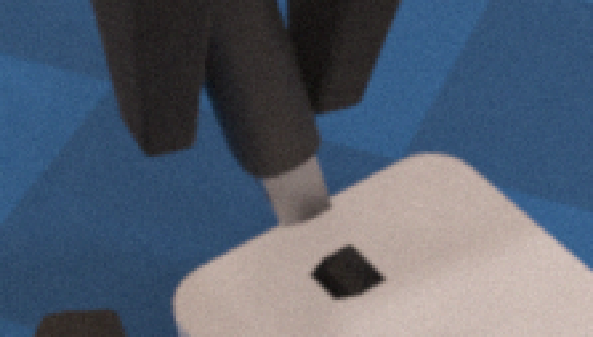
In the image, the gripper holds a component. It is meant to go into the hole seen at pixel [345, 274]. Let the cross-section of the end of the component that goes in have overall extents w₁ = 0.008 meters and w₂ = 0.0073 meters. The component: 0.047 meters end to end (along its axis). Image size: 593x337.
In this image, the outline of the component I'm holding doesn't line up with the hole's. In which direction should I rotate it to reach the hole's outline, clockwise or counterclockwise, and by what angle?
Counterclockwise, 9°.

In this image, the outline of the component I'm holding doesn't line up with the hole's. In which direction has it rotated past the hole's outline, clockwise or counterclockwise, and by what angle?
Clockwise, 9°.

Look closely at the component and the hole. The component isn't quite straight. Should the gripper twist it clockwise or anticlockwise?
anticlockwise

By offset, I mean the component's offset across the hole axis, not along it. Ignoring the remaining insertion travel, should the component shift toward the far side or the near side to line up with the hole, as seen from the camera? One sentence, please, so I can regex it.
It should shift toward the near side.

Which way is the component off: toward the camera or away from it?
Away from the camera, 8.5 mm.

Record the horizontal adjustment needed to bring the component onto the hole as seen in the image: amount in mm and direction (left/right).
5.9 mm right

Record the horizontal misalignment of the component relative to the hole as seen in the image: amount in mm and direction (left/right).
5.9 mm left

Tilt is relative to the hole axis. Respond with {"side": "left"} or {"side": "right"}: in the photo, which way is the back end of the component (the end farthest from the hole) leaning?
{"side": "left"}

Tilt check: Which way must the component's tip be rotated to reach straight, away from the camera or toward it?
The tip must be rotated 3° toward the camera.
